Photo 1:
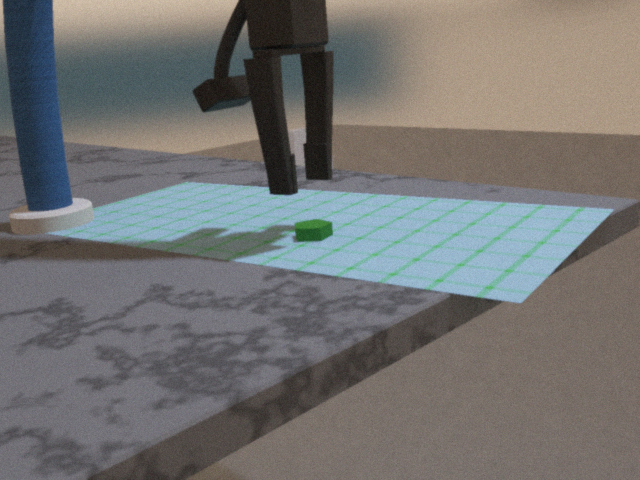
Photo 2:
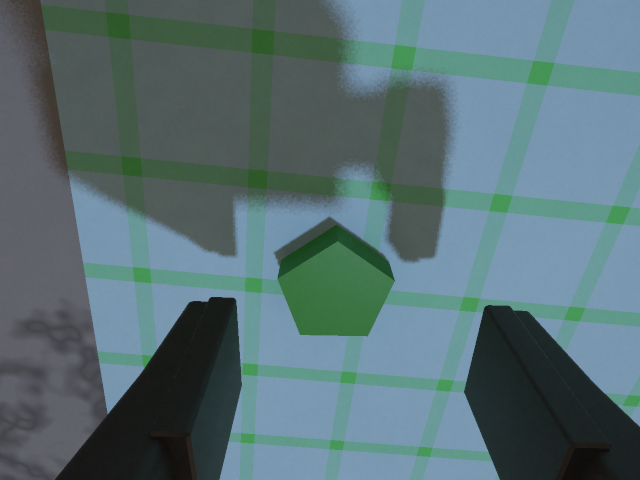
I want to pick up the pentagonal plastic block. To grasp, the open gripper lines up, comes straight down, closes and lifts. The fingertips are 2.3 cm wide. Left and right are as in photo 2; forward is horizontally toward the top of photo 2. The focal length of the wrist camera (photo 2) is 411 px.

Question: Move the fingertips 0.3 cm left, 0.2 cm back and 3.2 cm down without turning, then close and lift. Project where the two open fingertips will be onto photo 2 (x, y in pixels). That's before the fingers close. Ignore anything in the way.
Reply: [247, 282] and [425, 287]

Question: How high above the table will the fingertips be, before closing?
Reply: 1.6 cm

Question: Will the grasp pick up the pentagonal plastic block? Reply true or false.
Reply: false
